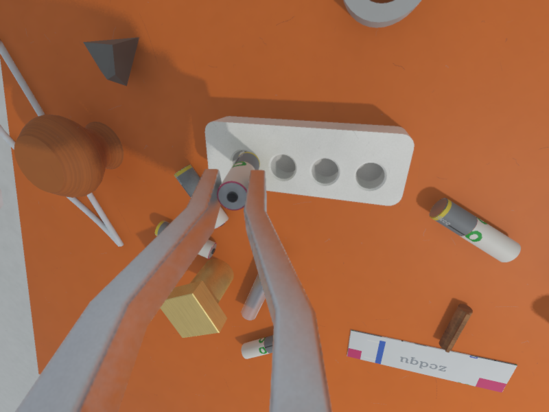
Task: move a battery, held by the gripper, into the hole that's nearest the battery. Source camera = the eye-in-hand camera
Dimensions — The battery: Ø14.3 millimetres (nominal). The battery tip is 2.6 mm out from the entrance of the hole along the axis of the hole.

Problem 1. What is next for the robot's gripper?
Swing the battery's back end 13 deg to the left, pivoting on its leading end. Shift the battery 4.4 mm to the left and 1.3 mm toward the bottom of the picture. Then guide it straight in.
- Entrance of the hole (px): (243,163)
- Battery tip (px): (248,163)
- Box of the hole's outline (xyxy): [231, 151, 254, 175]
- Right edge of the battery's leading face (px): (260,163)
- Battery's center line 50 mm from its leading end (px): (232,196)
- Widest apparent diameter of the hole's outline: 25 px
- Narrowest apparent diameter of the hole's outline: 22 px
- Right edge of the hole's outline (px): (254,164)
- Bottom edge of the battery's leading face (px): (248,174)
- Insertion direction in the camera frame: [0.27, -0.43, 0.86]
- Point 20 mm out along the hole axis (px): (230,173)
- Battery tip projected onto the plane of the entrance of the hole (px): (249,162)
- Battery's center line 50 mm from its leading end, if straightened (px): (209,195)
